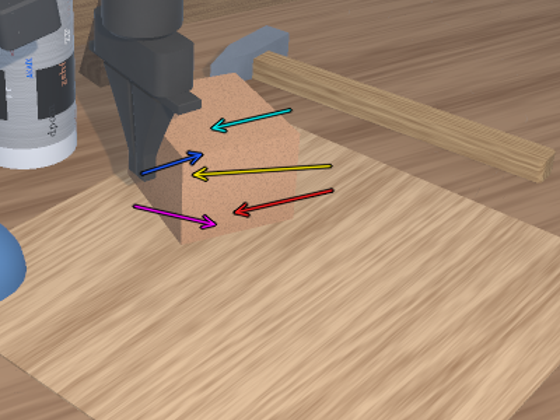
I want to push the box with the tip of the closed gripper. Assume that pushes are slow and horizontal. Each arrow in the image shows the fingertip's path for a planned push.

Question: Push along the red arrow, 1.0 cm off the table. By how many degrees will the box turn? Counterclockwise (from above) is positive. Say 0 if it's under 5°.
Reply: -29
